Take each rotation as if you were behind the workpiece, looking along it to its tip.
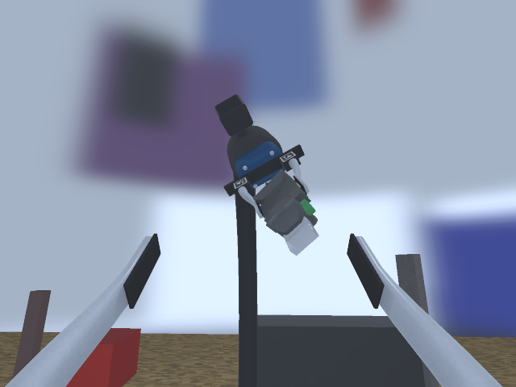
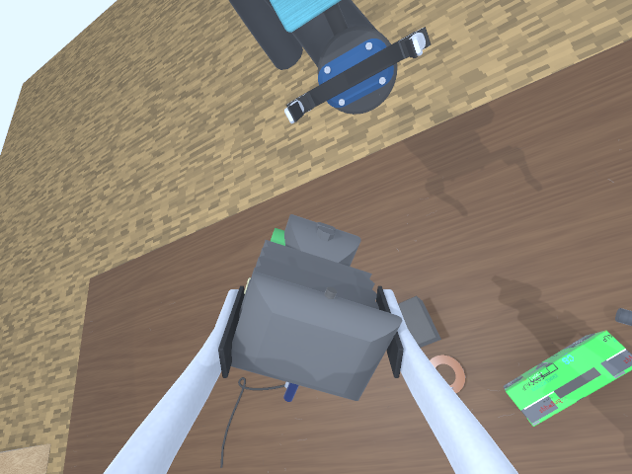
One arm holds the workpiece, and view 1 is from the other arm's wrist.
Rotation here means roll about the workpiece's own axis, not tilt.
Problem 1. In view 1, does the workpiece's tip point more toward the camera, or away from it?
Toward

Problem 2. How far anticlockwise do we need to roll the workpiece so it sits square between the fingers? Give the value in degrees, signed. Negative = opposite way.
18.8
